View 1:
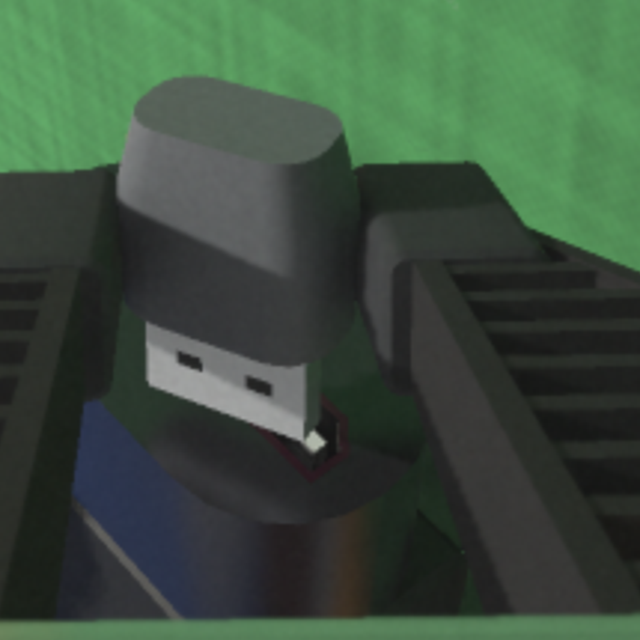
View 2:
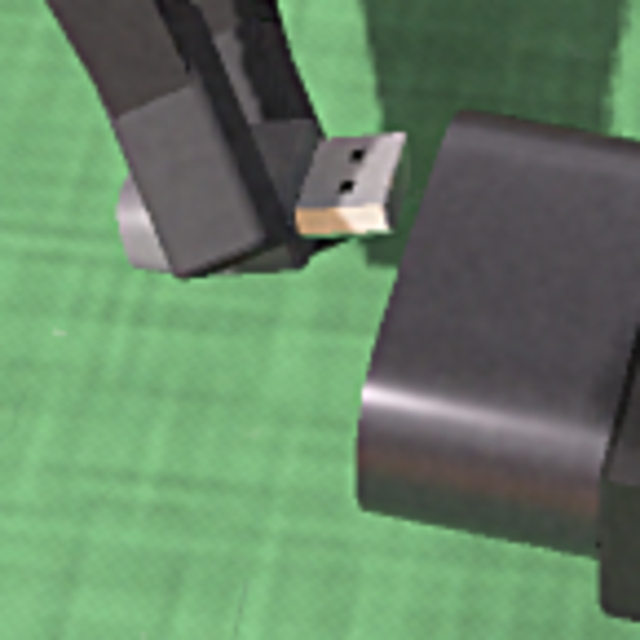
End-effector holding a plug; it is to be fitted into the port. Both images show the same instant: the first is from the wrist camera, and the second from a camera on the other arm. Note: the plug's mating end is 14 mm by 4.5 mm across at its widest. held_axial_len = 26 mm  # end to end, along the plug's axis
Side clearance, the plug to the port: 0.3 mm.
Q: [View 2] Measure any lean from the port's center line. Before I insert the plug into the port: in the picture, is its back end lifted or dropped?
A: Dropped
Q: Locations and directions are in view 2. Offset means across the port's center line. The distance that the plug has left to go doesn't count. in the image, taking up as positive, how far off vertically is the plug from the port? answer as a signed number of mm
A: +3 mm
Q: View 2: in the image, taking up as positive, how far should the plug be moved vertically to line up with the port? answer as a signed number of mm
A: -3 mm
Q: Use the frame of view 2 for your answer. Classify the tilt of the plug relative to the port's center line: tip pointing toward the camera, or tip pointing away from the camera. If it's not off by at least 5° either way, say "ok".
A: ok
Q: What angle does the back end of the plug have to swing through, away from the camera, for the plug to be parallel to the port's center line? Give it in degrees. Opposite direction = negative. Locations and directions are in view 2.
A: -1
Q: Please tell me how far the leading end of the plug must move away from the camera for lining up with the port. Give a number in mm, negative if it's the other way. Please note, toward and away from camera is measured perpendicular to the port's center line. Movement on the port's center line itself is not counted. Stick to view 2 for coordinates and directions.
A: 3
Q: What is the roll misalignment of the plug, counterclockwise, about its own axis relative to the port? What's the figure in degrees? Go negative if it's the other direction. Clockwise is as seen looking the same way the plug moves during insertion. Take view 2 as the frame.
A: 21
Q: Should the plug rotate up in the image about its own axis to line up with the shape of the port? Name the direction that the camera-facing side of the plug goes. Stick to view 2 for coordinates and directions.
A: no
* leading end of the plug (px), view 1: (237, 398)
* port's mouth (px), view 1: (274, 398)
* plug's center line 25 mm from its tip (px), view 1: (236, 132)
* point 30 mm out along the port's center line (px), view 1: (283, 149)
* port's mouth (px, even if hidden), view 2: (443, 225)
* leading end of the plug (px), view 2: (398, 187)
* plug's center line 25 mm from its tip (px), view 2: (153, 204)
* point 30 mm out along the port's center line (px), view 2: (155, 170)
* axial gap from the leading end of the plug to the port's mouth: 4 mm
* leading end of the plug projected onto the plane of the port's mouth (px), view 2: (442, 196)
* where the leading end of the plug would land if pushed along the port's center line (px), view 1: (237, 429)
